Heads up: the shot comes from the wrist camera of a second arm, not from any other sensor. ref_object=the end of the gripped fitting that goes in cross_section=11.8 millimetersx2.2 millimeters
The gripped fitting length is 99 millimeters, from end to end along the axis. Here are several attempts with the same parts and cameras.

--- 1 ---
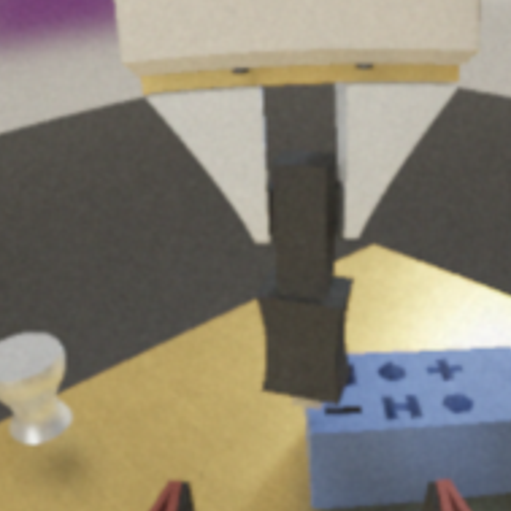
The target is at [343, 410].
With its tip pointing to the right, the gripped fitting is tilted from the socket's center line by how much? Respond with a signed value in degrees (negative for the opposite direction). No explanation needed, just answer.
-1
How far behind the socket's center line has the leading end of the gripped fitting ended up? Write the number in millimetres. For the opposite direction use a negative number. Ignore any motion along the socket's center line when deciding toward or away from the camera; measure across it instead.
-1.3
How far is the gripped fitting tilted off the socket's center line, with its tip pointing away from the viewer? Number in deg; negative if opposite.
4
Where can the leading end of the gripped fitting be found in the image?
[307, 405]
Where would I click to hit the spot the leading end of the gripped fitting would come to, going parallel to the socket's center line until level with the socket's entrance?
[307, 412]
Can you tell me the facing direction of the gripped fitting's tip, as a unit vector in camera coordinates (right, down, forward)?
[0.02, 0.82, 0.58]
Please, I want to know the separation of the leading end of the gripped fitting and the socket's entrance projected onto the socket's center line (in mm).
3.4

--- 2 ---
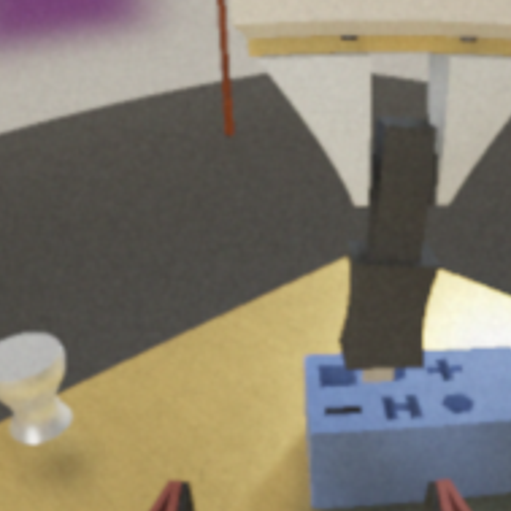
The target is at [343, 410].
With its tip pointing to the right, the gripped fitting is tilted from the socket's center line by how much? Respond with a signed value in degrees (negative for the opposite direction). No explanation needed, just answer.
-4
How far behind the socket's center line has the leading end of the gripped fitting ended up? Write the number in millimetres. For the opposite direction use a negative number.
4.1
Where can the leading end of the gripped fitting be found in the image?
[376, 380]
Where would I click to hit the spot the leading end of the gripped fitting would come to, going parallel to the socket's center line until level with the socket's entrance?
[375, 405]
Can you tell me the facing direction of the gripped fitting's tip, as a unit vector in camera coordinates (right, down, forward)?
[-0.03, 0.85, 0.53]
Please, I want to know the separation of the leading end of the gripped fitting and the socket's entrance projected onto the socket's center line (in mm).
12.2
